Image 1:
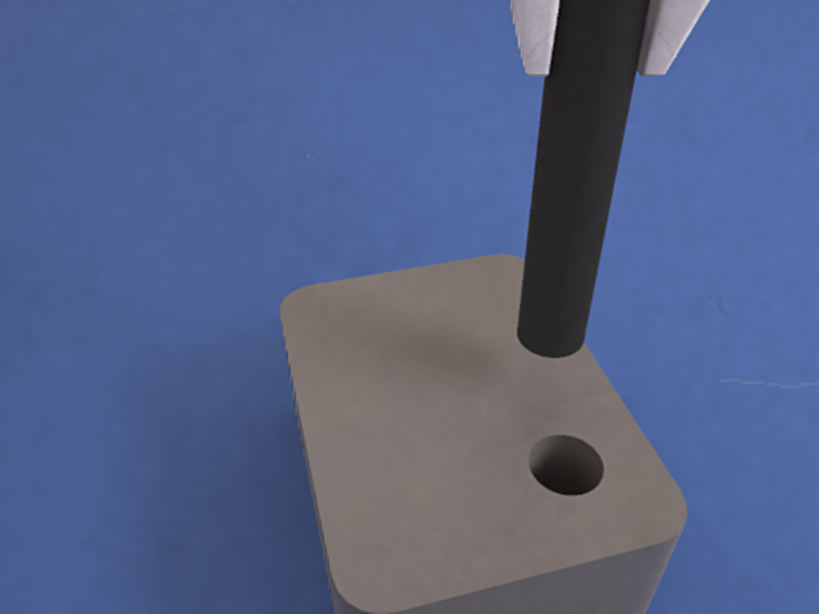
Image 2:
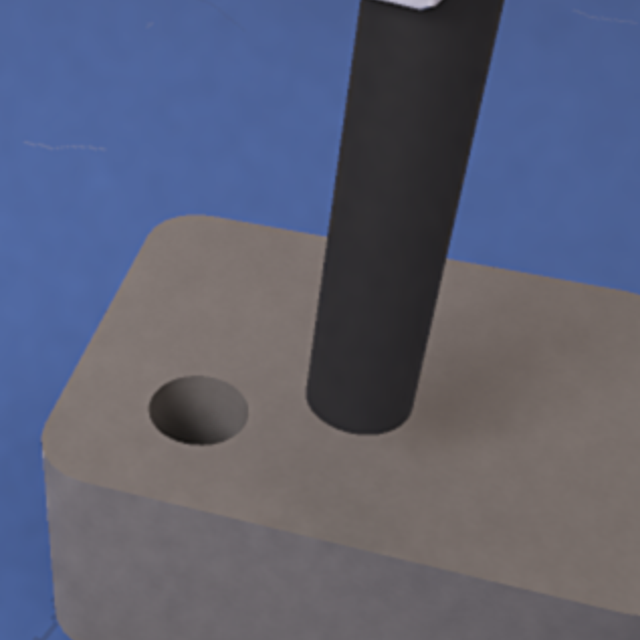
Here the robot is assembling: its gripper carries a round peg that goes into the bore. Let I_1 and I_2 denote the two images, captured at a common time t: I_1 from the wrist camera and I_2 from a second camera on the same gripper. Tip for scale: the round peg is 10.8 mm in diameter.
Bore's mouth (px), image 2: [198, 409]
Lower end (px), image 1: [550, 334]
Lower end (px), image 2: [359, 397]
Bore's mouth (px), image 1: [565, 464]
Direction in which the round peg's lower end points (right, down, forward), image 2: [-0.01, 0.76, 0.65]

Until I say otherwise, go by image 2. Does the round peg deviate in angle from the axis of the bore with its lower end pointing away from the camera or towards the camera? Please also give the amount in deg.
1° towards
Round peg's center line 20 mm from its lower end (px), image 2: [388, 233]
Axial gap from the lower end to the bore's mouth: 10.2 mm

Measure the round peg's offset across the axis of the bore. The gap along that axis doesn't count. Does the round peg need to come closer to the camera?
No.

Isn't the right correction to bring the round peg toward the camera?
No
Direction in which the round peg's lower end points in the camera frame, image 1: [0.02, 0.76, 0.65]

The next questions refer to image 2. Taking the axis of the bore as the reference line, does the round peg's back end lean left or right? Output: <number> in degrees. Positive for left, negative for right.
0

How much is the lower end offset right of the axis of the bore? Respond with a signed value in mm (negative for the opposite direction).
16.7
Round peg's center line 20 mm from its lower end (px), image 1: [565, 231]
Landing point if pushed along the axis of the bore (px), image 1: [543, 378]
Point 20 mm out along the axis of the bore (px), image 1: [586, 372]
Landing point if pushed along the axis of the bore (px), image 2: [347, 467]
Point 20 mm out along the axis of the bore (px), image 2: [205, 267]

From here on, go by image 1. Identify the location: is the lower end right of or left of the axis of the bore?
Left
